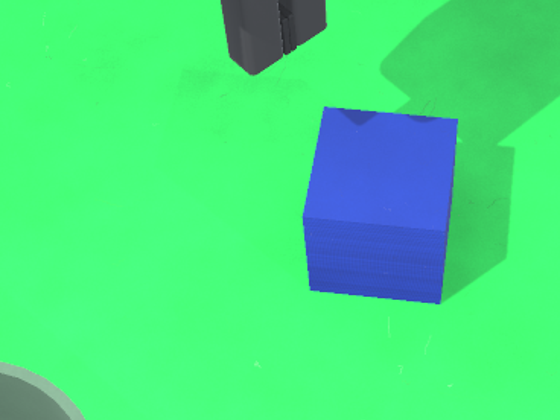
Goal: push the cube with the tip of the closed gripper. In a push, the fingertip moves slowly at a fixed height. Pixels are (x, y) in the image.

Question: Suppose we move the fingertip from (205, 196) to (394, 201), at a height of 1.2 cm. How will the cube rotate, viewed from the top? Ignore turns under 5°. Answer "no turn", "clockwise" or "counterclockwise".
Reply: clockwise
